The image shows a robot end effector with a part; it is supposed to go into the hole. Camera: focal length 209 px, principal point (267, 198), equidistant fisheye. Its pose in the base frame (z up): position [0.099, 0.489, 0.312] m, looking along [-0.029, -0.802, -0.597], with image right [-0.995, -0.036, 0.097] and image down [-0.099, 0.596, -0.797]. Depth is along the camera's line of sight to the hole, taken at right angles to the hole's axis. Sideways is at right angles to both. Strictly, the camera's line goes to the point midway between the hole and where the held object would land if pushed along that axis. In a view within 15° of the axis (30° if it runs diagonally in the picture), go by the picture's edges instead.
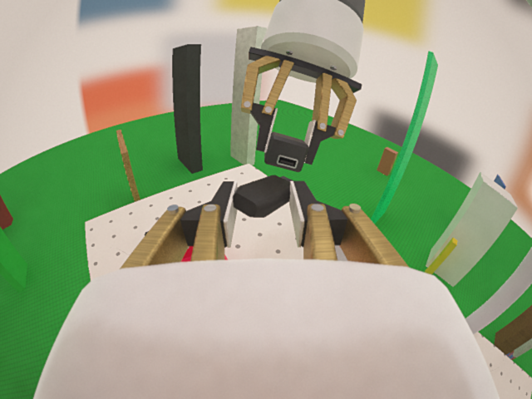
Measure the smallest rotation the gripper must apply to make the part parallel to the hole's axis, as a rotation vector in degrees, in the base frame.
[-5, -6, 31]
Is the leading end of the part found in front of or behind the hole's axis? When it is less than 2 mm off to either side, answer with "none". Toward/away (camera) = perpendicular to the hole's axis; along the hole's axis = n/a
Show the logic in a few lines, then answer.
Tip at (290, 183), hole at (287, 161)
Gap along the axis ≈ 24.0 mm
Pushed straight in, it lands at (286, 170)
Its miss has a component of 7.7 px away from the viewer
Scale that way ≈ 1.36 px/mm
Offset = 7.7 / 1.36 = 5.7 mm
Answer: Behind
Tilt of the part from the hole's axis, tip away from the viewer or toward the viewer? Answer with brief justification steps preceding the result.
Tip at (290, 183)
30 mm back along its center line: (265, 195)
If it were straight, that would be at (298, 207)
The difference has a component of 17.7 px toward the viewer
At about 1.9 px/mm, that's 17.7 / 1.9 = 9.3 mm
Its back end leans asin(9.3 / 30) = 18° that way, so its tip points away from the viewer
Answer: Away
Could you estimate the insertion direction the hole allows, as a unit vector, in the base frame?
[0.03, -0.98, -0.18]
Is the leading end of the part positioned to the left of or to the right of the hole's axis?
Left
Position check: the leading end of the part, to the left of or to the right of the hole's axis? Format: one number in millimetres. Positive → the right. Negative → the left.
-2.5
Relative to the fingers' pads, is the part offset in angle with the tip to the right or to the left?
Right
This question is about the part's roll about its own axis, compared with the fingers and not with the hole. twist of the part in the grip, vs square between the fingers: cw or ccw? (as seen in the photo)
cw
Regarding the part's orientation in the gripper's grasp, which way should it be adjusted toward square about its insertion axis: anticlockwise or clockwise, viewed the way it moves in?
Anticlockwise
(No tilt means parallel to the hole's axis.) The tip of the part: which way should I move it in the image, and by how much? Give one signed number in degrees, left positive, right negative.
25°
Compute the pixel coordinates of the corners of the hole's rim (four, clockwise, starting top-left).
(279, 156), (296, 160), (294, 167), (277, 162)
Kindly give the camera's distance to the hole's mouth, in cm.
14.6 cm
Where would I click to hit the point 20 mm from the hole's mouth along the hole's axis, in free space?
(291, 171)
